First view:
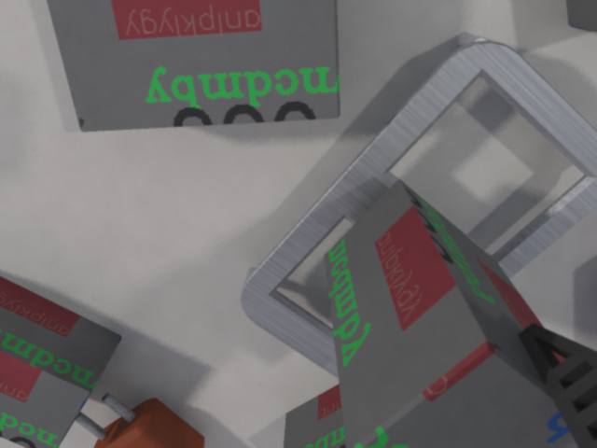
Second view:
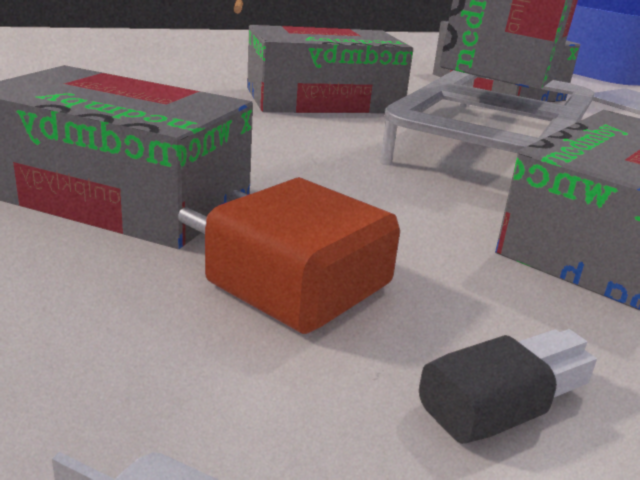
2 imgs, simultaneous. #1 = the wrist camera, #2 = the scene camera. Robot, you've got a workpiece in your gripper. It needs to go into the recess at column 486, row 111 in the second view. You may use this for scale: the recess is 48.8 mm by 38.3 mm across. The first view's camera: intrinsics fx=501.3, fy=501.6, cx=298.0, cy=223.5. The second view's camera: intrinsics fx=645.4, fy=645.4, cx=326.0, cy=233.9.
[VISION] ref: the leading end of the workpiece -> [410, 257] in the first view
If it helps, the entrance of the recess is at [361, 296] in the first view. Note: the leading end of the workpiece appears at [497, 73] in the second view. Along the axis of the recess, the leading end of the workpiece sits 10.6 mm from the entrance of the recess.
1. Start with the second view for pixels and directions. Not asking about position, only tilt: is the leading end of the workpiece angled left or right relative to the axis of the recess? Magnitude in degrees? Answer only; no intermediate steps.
3° left
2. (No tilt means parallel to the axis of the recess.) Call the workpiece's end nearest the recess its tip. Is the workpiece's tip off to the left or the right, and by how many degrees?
The left, 3°
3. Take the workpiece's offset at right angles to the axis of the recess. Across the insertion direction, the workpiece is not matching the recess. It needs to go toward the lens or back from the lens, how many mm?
Toward the lens, 26.4 mm.
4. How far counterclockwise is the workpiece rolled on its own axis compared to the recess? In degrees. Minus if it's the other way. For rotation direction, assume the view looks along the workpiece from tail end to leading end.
-1
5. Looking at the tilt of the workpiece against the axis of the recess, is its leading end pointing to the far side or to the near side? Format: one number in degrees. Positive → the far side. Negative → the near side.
-2
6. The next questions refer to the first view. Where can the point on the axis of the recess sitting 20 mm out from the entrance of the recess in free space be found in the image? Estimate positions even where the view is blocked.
[365, 332]
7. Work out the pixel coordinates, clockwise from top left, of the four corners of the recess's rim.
[345, 220], [448, 299], [375, 363], [274, 294]
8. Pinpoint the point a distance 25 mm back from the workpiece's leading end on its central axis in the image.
[429, 302]
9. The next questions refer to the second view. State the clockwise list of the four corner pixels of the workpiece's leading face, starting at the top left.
[441, 67], [463, 59], [552, 79], [538, 90]
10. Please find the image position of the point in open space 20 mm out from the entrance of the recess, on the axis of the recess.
[496, 62]
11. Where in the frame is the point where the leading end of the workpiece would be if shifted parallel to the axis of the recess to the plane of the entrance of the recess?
[493, 97]
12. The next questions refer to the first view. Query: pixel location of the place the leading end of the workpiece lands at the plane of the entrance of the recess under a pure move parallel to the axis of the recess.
[405, 241]
